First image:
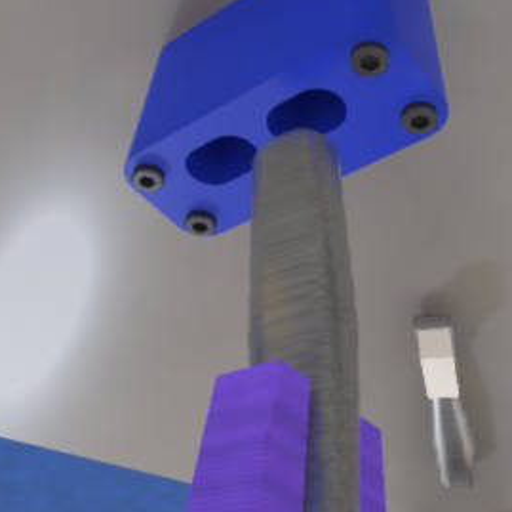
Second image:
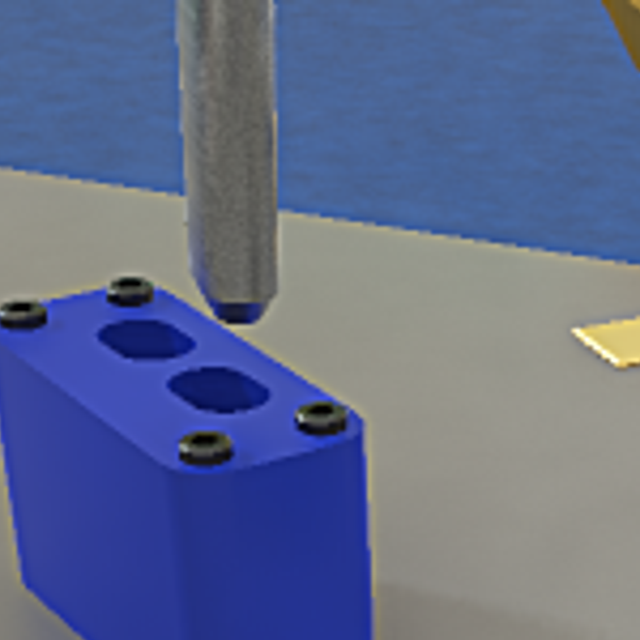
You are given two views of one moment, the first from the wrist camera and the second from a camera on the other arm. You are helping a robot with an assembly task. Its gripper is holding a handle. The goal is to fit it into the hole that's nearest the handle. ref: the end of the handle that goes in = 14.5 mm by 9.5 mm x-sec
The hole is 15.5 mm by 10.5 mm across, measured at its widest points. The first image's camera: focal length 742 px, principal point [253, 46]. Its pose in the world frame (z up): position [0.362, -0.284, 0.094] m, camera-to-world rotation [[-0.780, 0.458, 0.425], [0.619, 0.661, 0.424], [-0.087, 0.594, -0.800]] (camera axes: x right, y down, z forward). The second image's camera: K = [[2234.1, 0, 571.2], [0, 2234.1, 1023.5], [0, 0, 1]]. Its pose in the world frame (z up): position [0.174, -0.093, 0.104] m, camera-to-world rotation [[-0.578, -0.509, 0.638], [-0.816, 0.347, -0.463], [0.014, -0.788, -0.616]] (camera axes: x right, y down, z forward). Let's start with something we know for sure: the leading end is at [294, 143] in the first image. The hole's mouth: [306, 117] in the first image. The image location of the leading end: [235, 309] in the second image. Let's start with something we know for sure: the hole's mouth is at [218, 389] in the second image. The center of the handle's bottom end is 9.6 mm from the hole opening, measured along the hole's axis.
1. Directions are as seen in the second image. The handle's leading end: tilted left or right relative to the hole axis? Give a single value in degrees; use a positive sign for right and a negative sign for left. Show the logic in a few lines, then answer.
Leading end at [235, 309]
30 mm back along its center line: [226, 57]
If it were straight, that would be at [214, 50]
The difference has a component of 11.4 px right
At about 8.86 px/mm, that's 11.4 / 8.86 = 1.3 mm
Its tail end leans asin(1.3 / 30) = 2° that way, so its leading end points left
Final answer: -2

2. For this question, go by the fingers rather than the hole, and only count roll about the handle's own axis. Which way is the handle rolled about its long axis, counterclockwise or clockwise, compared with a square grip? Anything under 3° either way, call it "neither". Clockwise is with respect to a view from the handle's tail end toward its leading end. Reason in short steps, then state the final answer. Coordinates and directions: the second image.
Across its leading end, its midline runs from [212, 311] to [257, 307]
Square in the fingers, that would run from [214, 314] to [255, 304]
So it's rolled about 13° clockwise
Final answer: Clockwise

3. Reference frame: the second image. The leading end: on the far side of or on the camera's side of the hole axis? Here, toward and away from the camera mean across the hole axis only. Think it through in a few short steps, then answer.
The second image: leading end at [235, 309], hole at [218, 389]
The first image: leading end at [294, 143], hole at [306, 117]
Let g be the gap along the axis, d the offset away from the second image's camera, and s the offset to the right in the second image
s ≈ 2.8 mm
In the second image it looks 9.3 mm out along the axis: 0.93 g + 0.37 d = 9.3
In the first image it looks -1.8 mm across the axis (right is positive): -0.98 d - 0.2 s = -1.8
Solving: g = 9.5 mm, d = 1.3 mm
Final answer: Far side

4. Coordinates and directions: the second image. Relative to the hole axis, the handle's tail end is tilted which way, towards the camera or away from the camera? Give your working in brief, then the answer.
If it were straight, the handle would be seen about 70° from end-on
It's seen about 65° from end-on
Its tail end leans 70 - 65 = 5° towards the camera, so its leading end points away from the camera
Final answer: Towards

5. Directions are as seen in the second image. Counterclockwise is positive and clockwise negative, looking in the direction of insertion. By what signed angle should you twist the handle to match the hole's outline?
+13°

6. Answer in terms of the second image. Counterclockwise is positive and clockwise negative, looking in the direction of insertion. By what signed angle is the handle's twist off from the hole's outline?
-13°

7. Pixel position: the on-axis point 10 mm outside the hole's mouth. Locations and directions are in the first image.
[304, 157]

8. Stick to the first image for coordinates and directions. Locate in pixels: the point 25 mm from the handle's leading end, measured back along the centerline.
[299, 262]

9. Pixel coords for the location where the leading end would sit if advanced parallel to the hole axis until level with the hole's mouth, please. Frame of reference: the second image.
[241, 384]

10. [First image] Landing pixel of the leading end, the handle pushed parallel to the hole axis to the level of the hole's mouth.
[296, 106]

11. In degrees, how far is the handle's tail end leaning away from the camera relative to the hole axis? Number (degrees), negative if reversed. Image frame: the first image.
-3

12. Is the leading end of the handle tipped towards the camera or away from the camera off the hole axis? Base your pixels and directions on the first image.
Away

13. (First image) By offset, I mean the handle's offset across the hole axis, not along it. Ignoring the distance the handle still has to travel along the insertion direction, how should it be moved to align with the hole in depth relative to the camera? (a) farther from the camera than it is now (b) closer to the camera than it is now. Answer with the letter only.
a
